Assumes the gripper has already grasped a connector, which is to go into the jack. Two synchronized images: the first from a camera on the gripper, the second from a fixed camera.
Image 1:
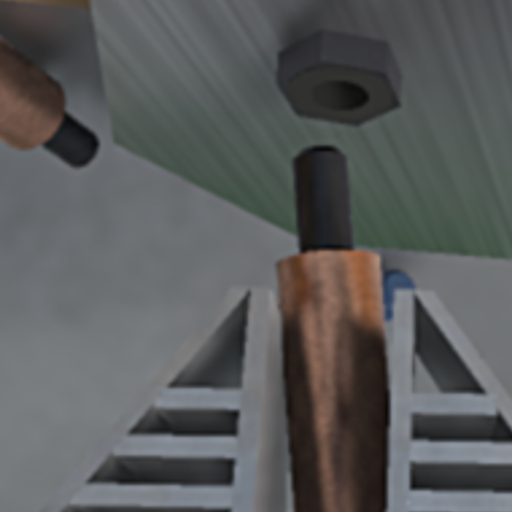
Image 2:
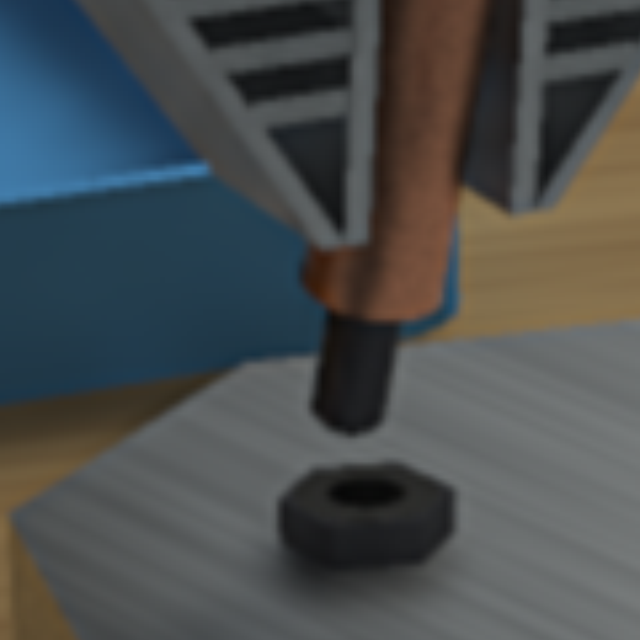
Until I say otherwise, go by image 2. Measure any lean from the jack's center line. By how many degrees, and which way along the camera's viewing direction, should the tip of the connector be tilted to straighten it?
7° toward the camera

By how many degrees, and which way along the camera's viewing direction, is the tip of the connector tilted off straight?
7° away from the camera

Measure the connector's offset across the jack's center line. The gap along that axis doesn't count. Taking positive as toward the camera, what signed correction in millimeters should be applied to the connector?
-1.2 mm

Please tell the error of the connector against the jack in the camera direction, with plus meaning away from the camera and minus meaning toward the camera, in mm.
-1.2 mm

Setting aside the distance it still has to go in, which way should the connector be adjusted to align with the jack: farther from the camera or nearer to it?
Farther

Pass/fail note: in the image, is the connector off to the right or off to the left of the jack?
Off to the left

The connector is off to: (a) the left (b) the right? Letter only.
a

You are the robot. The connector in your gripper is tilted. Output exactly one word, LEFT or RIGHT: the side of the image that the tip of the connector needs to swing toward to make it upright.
RIGHT

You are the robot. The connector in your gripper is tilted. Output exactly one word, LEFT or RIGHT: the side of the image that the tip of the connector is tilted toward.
LEFT
